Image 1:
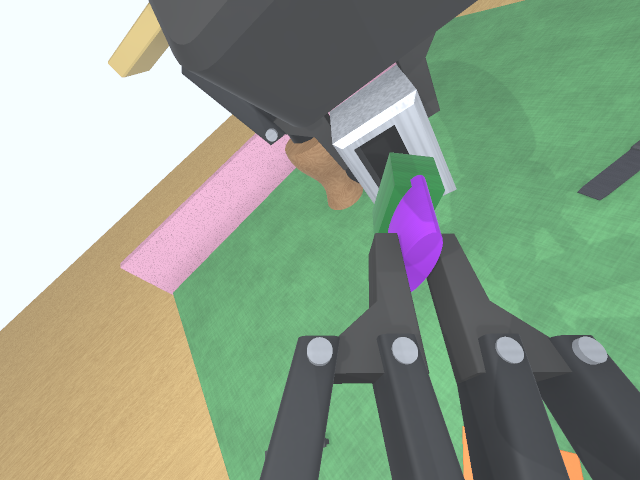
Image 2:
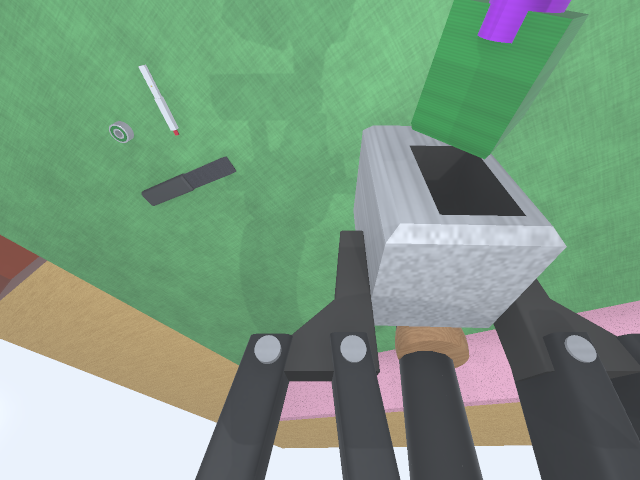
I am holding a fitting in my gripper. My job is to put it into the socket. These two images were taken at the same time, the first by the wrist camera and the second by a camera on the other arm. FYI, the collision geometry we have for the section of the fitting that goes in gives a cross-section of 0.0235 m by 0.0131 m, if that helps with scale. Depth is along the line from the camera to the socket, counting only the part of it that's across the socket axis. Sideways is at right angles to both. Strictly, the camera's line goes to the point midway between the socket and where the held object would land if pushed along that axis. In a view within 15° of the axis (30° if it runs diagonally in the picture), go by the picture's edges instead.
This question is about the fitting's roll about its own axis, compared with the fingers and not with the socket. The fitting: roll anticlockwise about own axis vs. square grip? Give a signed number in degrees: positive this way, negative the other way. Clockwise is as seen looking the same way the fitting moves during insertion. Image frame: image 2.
-3
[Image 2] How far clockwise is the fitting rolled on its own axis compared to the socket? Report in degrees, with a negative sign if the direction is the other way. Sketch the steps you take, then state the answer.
Across its leading end, its midline runs from (437, 114) to (503, 138)
Matched to the socket, that would run from (436, 121) to (501, 129)
So it's rolled about 39° clockwise
Final answer: 39
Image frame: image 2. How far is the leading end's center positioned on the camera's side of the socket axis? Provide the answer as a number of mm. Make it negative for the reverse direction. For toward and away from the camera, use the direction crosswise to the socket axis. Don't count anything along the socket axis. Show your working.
Image 2: leading end at (469, 125), socket at (458, 175)
Image 1: leading end at (399, 184), socket at (389, 166)
Let g be the gap along the axis, d the offset away from image 2's camera, and s the offset to the right in image 2
s ≈ -1.6 mm
In image 2 it looks 8.8 mm out along the axis: 0.88 g + 0.47 d + 0.01 s = 8.8
In image 1 it looks 6.8 mm out along the axis: 0.55 g + 0.78 d - 0.29 s = 6.8
Solving: g = 9.1 mm, d = 1.7 mm
Final answer: -1.7
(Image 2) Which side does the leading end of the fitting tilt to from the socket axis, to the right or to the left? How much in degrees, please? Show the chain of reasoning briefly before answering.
Leading end at (469, 125)
10 mm back along its center line: (500, 62)
If it were straight, that would be at (494, 62)
The difference has a component of 6.7 px to the right
At about 6.98 px/mm, that's 6.7 / 6.98 = 1.0 mm
Its rear end leans asin(1.0 / 10) = 6° that way, so its leading end points to the left
Final answer: left, 6 degrees
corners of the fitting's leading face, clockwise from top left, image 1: (389, 152), (430, 156), (407, 211), (373, 207)
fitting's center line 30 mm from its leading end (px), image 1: (412, 255)
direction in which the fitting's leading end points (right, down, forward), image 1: [0.08, -0.75, 0.66]
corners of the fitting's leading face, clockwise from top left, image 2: (411, 129), (458, 102), (517, 122), (484, 159)
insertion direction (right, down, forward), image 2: [0.00, 0.70, 0.71]
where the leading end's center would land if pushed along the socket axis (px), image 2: (451, 168)
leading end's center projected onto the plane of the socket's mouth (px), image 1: (394, 170)
